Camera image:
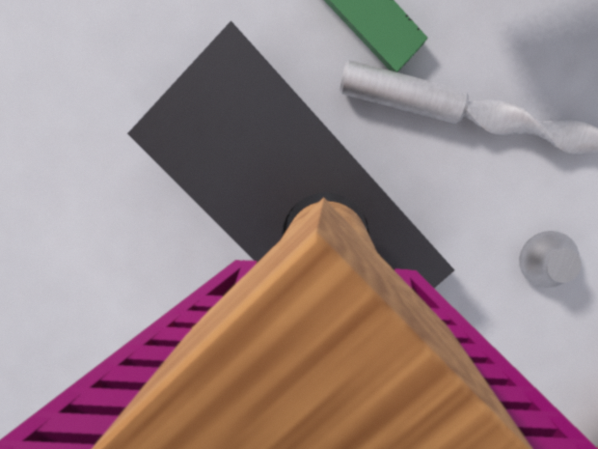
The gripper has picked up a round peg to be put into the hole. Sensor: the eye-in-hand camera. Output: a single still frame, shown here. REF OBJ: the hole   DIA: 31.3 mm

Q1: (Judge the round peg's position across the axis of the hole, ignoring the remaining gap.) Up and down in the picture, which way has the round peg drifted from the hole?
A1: Up
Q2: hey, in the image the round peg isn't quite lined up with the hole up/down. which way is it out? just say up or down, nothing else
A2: up
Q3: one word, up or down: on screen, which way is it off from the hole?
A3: up
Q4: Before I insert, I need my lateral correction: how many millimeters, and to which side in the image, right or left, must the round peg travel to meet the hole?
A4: 0.8 mm, left
